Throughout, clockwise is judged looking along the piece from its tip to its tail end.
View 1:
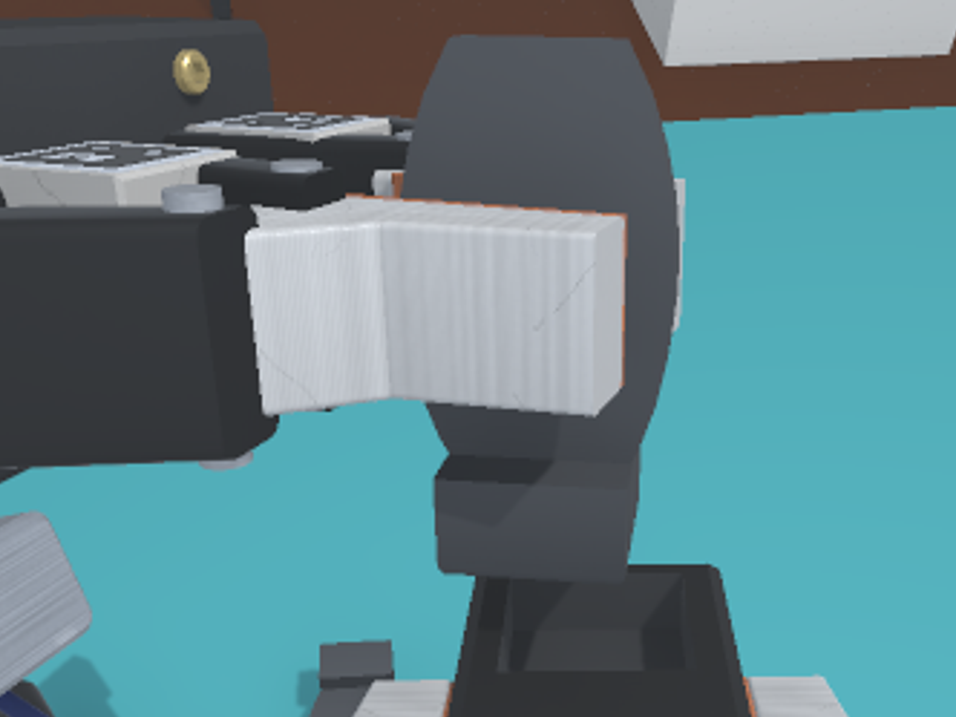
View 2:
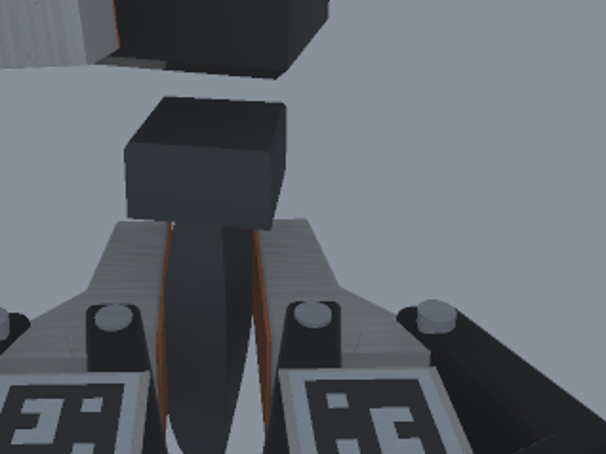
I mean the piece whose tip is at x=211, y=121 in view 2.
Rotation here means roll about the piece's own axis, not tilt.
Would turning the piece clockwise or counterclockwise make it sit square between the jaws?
counterclockwise
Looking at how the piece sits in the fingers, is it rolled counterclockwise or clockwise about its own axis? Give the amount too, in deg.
clockwise, 12°
